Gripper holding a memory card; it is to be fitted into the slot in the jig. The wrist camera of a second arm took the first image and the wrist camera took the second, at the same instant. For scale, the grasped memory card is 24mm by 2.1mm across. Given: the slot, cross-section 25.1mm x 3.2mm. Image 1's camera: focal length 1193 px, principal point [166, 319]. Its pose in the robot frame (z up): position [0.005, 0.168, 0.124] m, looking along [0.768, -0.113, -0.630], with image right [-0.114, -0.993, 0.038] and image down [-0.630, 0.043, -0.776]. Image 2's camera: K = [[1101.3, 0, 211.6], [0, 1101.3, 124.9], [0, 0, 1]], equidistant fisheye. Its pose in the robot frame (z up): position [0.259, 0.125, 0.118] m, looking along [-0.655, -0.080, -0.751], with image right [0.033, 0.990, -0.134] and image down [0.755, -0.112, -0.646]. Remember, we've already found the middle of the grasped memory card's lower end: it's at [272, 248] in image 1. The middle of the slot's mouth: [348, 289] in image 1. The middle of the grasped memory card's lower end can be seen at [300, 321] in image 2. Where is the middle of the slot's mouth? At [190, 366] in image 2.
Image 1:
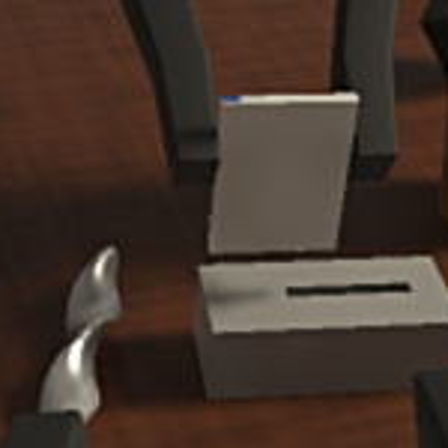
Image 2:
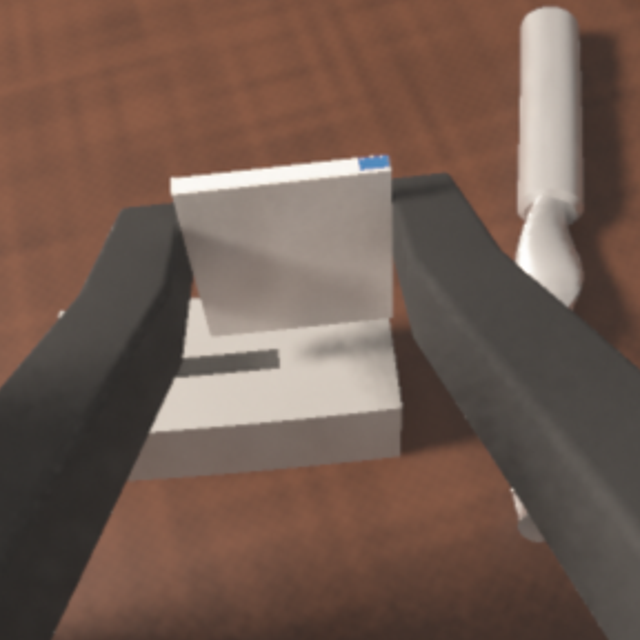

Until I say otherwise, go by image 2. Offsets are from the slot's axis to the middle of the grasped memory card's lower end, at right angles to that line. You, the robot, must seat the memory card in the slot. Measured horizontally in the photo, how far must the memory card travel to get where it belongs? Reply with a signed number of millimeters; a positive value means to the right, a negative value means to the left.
-16.0 mm
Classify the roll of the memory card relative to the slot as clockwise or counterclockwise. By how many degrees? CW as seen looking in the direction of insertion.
0°
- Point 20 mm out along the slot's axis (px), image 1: [363, 204]
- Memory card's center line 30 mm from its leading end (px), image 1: [288, 108]
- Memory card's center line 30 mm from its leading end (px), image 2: [282, 184]
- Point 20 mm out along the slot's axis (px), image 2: [167, 293]
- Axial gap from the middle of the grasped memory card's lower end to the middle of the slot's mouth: 10.3 mm
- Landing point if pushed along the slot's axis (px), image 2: [305, 358]
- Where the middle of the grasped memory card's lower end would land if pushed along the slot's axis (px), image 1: [267, 291]
